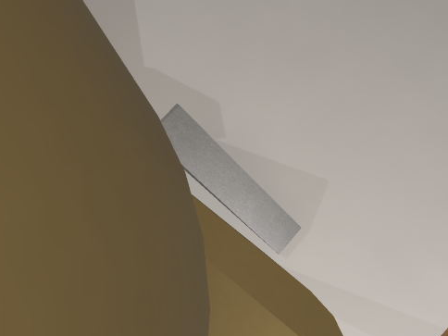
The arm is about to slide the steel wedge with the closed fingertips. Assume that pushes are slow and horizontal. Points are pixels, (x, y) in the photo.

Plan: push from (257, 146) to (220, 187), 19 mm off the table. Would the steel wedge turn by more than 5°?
Yes
